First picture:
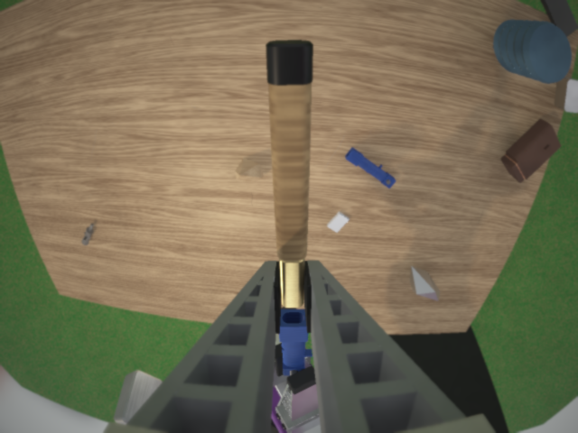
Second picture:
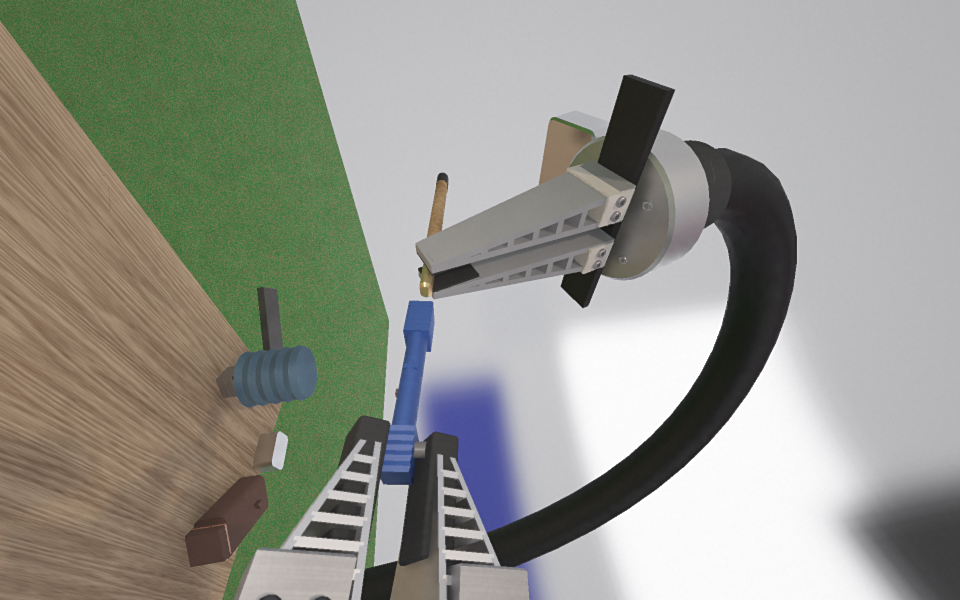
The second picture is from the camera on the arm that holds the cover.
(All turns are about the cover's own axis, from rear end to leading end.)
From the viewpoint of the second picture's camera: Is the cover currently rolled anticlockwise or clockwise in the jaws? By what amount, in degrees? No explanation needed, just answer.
26.8° anticlockwise
